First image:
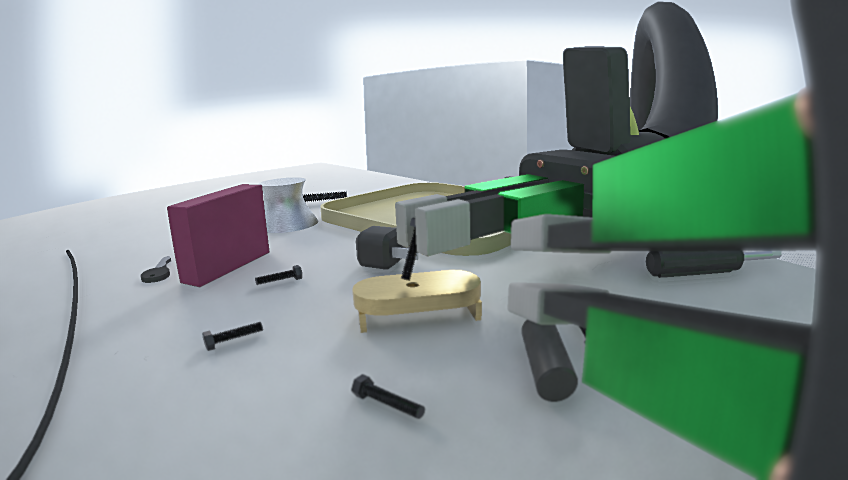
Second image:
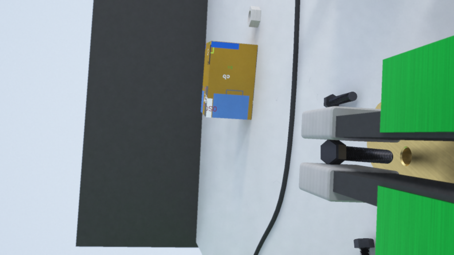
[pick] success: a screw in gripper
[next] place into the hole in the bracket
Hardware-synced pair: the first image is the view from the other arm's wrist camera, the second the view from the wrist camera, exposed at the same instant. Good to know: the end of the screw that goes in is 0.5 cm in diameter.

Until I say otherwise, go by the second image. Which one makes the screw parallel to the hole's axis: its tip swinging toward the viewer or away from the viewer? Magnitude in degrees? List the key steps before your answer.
If it were straight, the screw would be seen about 59° from end-on
It's seen about 38° from end-on
Its rear end leans 59 - 38 = 21° toward the viewer, so its tip points away from the viewer
Final answer: 21° toward

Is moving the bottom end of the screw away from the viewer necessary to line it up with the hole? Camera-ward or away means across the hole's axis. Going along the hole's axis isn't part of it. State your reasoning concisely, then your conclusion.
The second image: tip at [387, 156], hole at [405, 156]
The first image: tip at [405, 279], hole at [413, 284]
Let g be the gap along the axis, d the offset away from the second image's camera, and s the offset downward in the second image
s ≈ 0.5 mm
In the second image it looks 5.9 mm out along the axis: 0.84 g + 0.54 d = 5.9
In the first image it looks -3.5 mm across the axis (right is positive): -0.83 d + 0.56 s = -3.5
Solving: g = 4.1 mm, d = 4.6 mm
Final answer: no

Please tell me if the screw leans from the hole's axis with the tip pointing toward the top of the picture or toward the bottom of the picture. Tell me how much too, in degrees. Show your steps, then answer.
Tip at [387, 156]
20 mm back along its center line: [347, 153]
If it were straight, that would be at [334, 154]
The difference has a component of 1.4 px toward the top of the picture
At about 2.97 px/mm, that's 1.4 / 2.97 = 0.5 mm
Its rear end leans asin(0.5 / 20) = 1° that way, so its tip points toward the bottom of the picture
Final answer: 1° down
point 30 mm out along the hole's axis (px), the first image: [410, 223]
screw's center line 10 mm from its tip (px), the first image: [410, 258]
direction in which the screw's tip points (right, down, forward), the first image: [-0.25, 0.97, 0.04]
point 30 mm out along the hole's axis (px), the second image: [323, 152]
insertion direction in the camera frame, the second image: [0.99, 0.06, 0.16]
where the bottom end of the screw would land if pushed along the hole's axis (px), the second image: [398, 157]
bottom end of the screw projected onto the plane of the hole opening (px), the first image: [405, 287]
